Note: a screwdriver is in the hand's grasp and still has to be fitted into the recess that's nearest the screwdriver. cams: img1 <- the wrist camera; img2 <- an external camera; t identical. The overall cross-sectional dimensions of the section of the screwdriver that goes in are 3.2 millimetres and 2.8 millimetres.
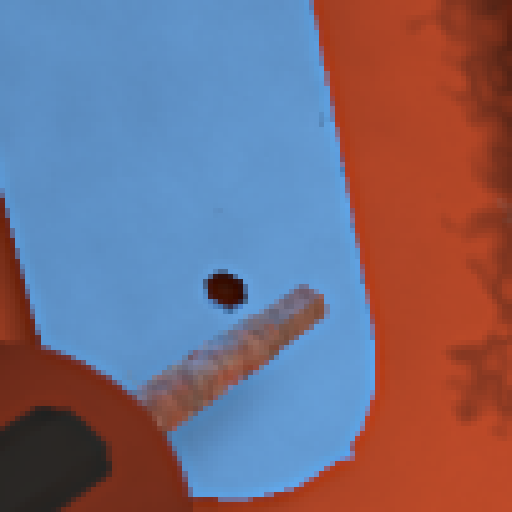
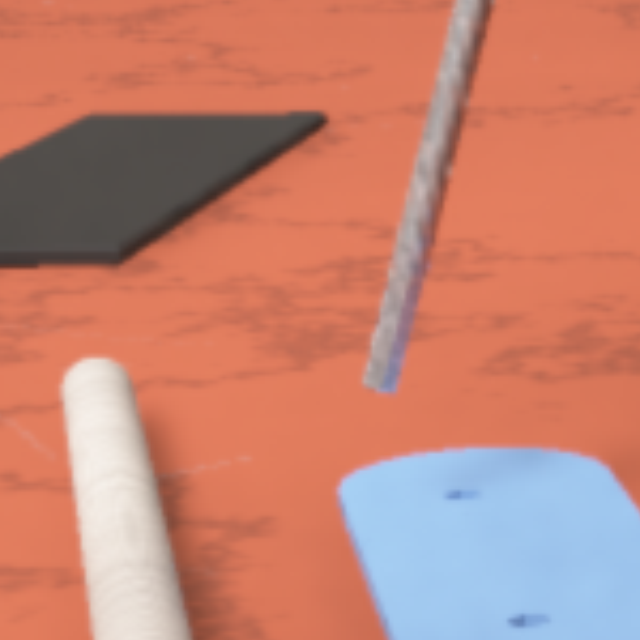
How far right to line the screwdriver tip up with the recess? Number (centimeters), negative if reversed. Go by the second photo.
0.66

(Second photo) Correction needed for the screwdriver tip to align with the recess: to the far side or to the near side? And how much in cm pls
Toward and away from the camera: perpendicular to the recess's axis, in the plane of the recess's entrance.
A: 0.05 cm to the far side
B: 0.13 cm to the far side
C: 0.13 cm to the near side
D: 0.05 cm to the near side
B

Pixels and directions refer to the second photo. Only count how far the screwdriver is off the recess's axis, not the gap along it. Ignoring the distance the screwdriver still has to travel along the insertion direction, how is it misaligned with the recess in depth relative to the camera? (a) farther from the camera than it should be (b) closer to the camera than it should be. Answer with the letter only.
b

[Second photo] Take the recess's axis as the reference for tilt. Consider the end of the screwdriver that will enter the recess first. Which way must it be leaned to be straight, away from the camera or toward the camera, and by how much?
Away from the camera, 3°

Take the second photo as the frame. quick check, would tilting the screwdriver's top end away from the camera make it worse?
yes

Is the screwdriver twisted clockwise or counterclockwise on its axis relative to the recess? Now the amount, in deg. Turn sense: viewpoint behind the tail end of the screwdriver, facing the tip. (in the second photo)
Unclear from this view: somewhere between 13° clockwise and 16° counterclockwise. I'd look again from closer, or from another side.
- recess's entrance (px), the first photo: [225, 291]
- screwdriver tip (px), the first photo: [308, 304]
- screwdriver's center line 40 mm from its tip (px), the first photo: [65, 470]
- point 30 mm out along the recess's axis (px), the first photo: [188, 384]
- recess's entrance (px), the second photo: [462, 495]
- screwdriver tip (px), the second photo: [378, 389]
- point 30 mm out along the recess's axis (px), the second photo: [442, 162]
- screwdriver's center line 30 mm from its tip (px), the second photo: [461, 56]
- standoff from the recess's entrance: 1.04 cm
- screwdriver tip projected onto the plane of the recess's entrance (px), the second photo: [386, 503]
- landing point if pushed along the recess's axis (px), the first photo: [314, 277]
